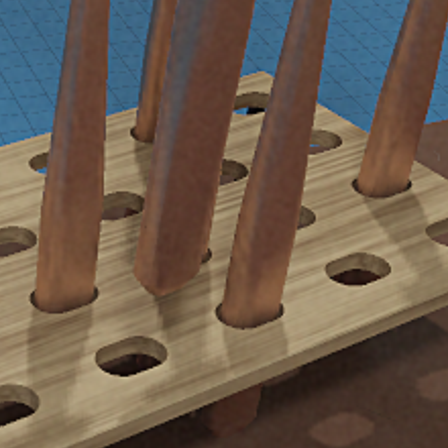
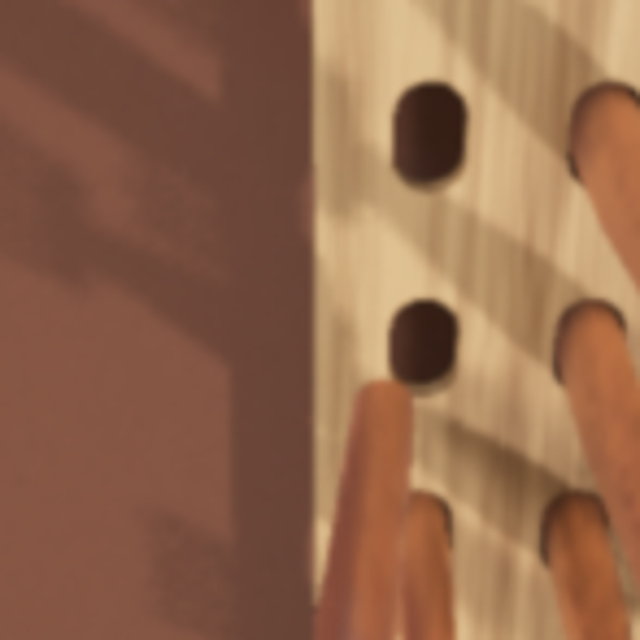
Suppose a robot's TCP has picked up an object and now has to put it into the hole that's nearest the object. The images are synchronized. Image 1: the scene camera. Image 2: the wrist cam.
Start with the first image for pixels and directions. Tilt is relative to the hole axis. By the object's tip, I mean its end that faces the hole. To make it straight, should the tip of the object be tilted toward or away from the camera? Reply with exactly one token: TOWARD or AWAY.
TOWARD
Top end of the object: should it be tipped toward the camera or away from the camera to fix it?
away
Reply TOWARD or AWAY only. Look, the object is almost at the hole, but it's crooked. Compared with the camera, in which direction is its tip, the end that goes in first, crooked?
AWAY
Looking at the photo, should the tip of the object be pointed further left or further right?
It should be pointed further right.
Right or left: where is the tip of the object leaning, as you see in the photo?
left
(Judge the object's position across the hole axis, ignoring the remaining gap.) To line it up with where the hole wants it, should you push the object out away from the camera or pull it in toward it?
Push out
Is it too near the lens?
Yes
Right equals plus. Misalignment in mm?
4.5 mm
